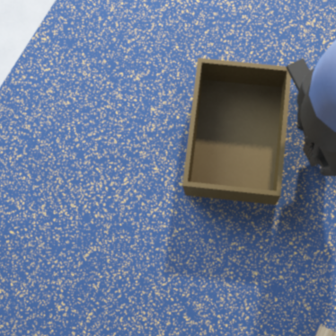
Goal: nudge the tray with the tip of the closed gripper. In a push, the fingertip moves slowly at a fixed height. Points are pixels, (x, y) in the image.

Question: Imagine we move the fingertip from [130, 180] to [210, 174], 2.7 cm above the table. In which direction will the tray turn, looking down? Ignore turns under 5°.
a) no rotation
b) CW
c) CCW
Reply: c
